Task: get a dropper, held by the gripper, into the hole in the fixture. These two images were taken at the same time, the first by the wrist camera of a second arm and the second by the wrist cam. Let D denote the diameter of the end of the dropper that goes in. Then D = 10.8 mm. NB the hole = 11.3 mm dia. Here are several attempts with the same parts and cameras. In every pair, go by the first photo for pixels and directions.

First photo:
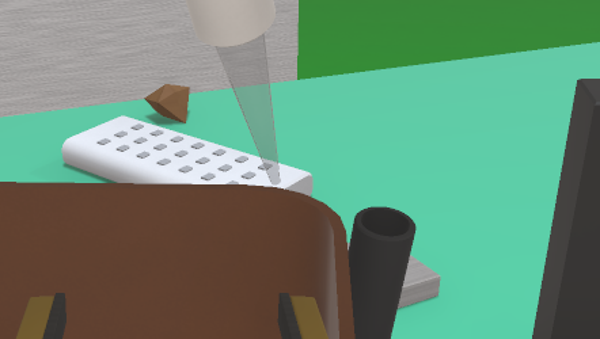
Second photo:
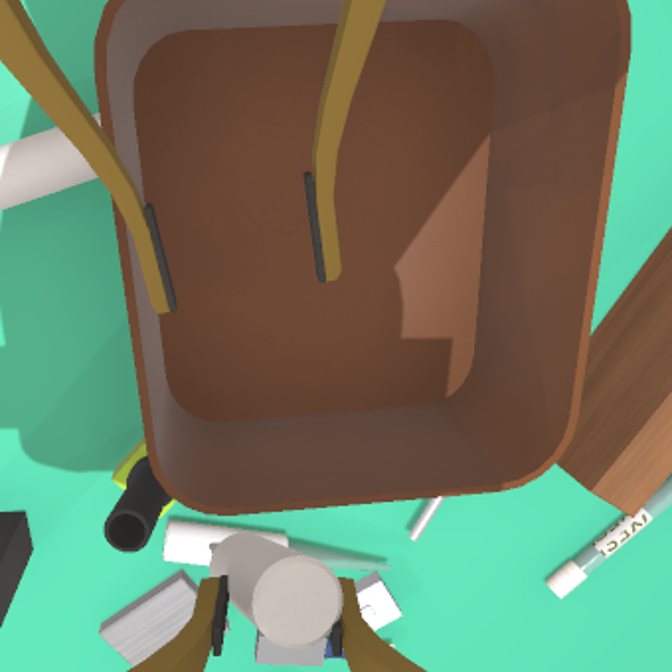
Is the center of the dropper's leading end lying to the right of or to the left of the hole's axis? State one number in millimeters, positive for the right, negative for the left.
-26.2
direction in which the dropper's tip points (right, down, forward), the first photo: [0.26, 0.64, 0.73]

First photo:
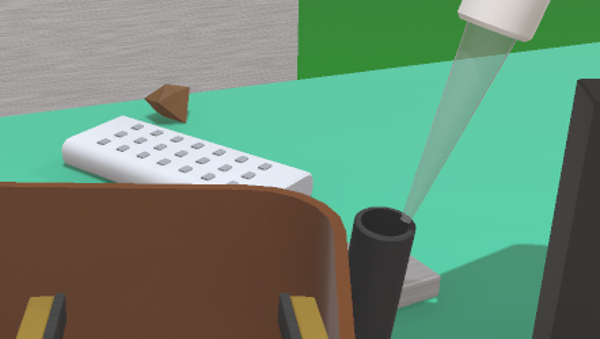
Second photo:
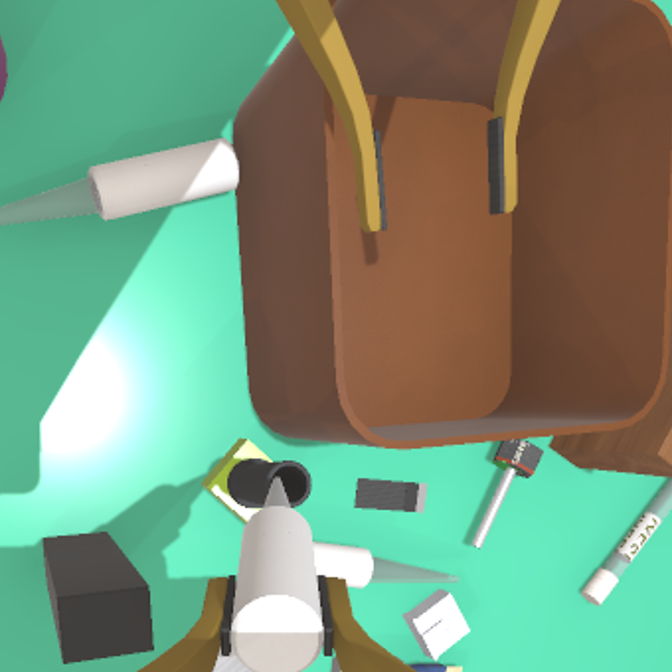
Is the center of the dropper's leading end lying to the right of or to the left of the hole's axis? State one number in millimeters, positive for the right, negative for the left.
4.3
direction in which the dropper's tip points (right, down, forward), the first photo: [-0.32, 0.88, 0.34]

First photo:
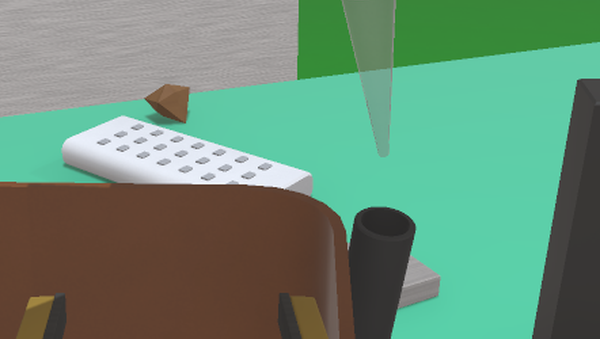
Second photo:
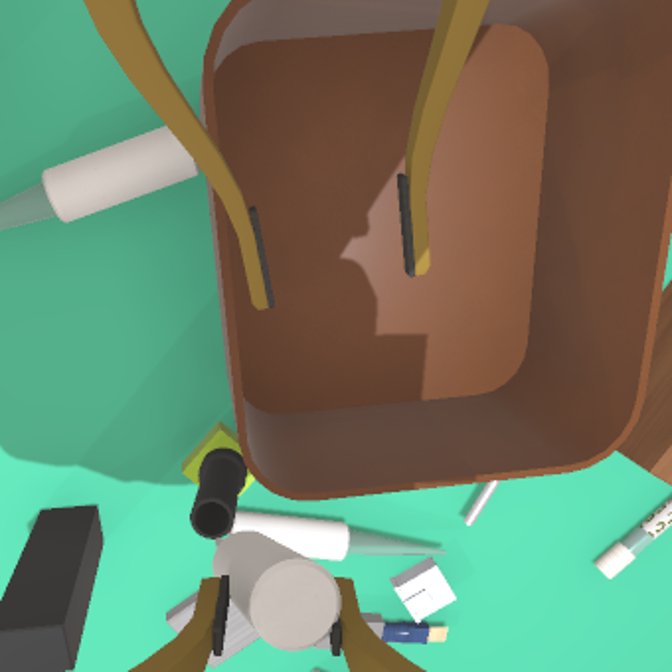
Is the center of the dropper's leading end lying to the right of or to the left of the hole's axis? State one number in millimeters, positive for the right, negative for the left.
-3.3
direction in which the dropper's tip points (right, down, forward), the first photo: [0.23, 0.66, 0.72]

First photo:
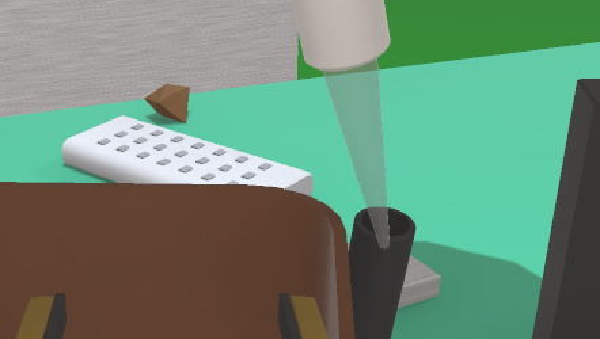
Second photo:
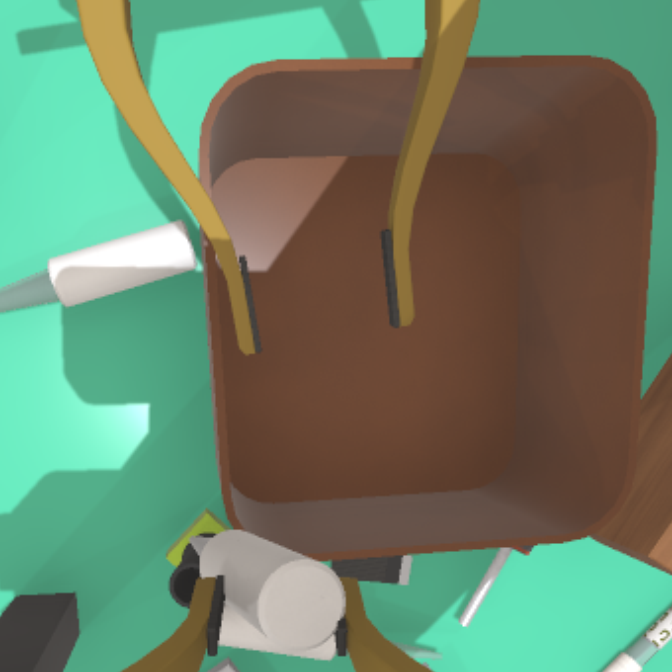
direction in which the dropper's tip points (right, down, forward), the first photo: [0.28, 0.81, 0.52]

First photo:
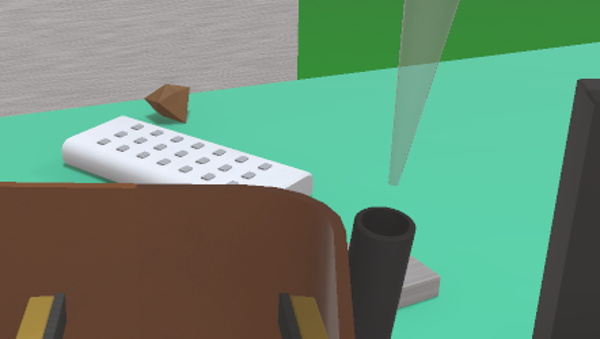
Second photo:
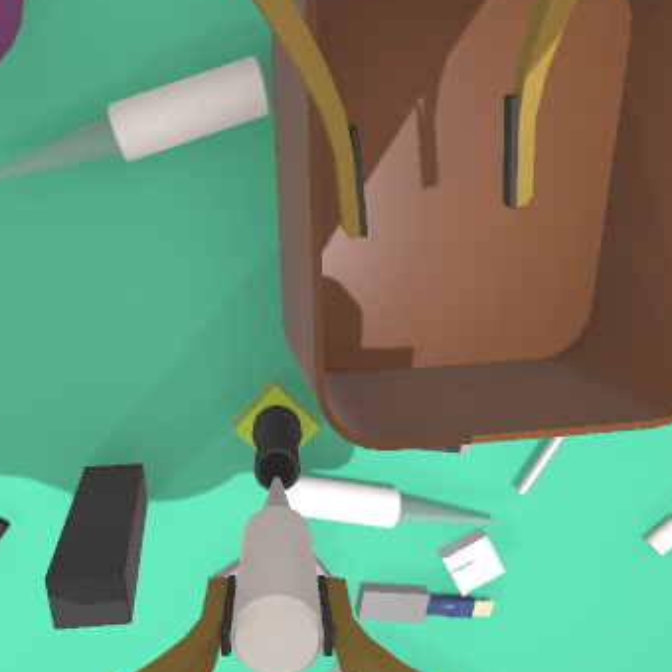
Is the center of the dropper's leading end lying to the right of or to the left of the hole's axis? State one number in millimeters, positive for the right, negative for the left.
0.0
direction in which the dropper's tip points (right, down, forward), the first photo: [-0.04, 0.81, 0.58]
